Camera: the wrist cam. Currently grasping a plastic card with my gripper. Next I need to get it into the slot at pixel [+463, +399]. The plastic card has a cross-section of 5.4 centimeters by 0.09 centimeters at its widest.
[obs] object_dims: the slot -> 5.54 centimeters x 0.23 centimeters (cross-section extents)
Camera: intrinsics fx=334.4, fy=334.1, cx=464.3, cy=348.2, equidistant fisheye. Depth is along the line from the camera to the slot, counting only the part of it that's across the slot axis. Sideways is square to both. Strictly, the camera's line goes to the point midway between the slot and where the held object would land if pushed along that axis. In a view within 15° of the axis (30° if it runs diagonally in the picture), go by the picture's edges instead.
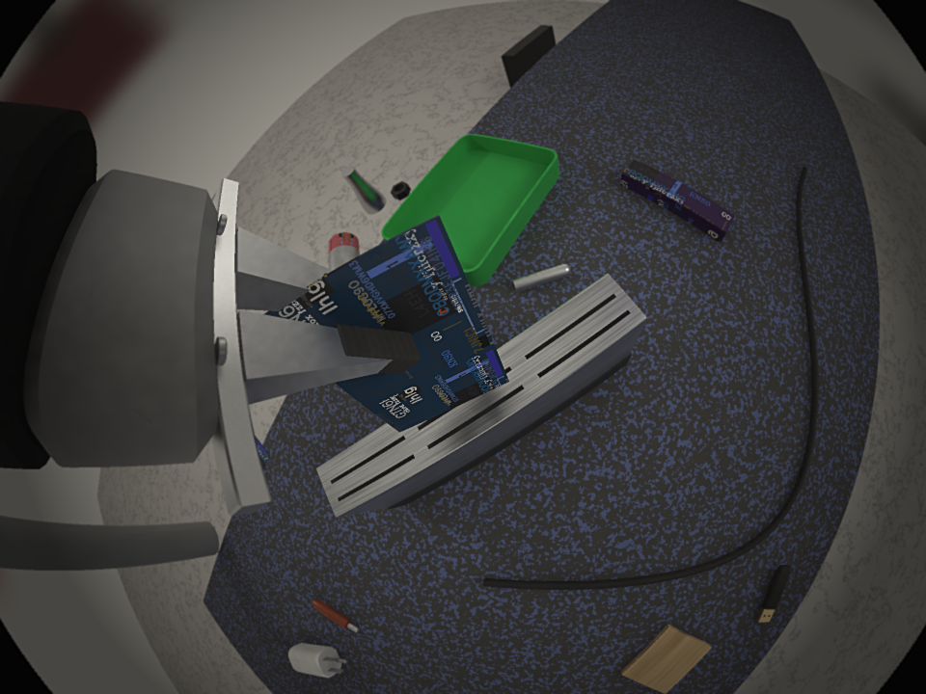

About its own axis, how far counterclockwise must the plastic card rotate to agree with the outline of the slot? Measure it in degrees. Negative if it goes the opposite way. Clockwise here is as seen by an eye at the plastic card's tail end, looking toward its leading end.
6
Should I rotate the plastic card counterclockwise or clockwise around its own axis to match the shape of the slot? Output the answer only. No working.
counterclockwise
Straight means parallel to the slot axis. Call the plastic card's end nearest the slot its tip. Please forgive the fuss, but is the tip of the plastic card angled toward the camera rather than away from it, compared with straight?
Yes
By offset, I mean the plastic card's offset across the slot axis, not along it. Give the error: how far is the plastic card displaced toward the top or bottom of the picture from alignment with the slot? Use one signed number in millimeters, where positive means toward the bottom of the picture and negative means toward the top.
+5.3 mm
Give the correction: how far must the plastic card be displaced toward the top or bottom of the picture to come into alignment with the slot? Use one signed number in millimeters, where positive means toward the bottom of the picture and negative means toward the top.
-5.3 mm
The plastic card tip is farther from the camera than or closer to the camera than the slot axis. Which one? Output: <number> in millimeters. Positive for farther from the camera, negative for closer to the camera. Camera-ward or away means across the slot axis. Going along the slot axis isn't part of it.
-3.5
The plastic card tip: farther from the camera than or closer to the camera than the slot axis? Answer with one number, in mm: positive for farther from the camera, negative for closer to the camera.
-3.5
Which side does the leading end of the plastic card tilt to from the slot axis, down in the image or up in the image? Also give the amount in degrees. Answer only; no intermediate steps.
down, 13°
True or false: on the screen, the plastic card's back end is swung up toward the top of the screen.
True
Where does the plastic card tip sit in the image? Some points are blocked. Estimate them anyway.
[453, 407]
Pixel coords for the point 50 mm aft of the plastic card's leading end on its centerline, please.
[402, 345]
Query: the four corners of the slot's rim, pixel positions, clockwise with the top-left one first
[417, 426], [509, 366], [511, 370], [419, 430]
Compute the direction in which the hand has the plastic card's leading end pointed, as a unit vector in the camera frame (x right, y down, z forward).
[0.29, 0.53, 0.79]
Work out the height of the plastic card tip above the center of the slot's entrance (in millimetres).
16.6 mm
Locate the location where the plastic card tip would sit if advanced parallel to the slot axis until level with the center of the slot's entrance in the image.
[464, 412]
